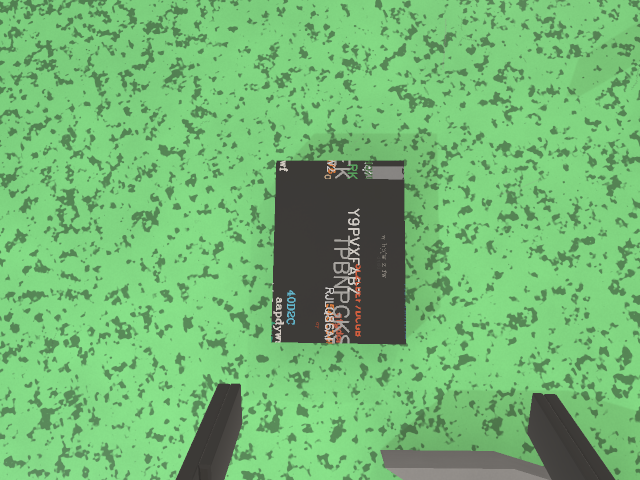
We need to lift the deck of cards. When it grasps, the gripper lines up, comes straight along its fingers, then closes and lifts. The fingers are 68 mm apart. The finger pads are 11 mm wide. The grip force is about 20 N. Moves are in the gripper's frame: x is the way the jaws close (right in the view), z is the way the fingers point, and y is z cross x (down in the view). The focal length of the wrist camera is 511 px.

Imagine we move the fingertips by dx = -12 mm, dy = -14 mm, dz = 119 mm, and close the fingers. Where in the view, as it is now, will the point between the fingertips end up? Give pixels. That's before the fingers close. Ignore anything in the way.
[340, 225]

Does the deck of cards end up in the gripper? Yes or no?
Yes

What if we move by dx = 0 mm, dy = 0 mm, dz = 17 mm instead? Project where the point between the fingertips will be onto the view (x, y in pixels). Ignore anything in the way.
[379, 371]

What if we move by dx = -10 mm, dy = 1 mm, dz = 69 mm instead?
[342, 299]

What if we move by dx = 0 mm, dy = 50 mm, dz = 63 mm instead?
[367, 423]

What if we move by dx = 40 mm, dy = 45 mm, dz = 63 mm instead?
[474, 417]
